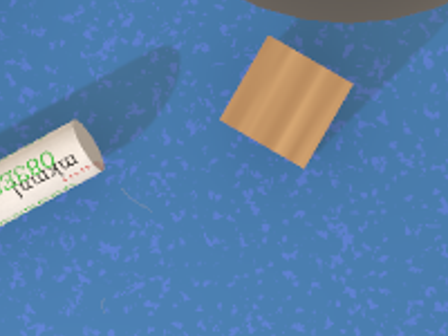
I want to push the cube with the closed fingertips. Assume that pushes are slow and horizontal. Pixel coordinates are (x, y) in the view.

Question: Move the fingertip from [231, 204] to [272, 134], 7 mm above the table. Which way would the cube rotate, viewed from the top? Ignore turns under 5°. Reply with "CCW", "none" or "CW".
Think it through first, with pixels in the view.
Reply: In the view, it goes mostly up.
The center of mass is at [288, 103].
The push's line passes through the center of mass.
Pushing up, through the center of mass, slides it with almost no turn.
Answer: none
